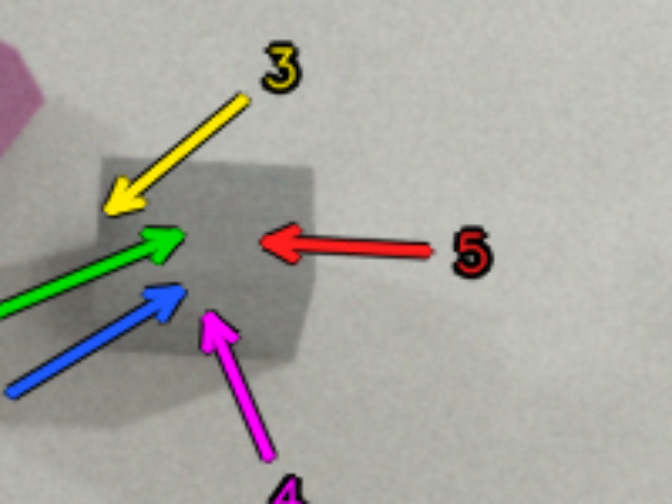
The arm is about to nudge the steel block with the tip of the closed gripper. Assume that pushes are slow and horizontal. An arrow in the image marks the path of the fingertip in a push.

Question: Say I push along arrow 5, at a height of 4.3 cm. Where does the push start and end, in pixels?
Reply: From (426, 251) to (267, 242)

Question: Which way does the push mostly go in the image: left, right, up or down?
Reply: left

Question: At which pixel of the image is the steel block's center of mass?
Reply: (199, 260)

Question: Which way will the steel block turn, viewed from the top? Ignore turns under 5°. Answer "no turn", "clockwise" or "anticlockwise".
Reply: no turn
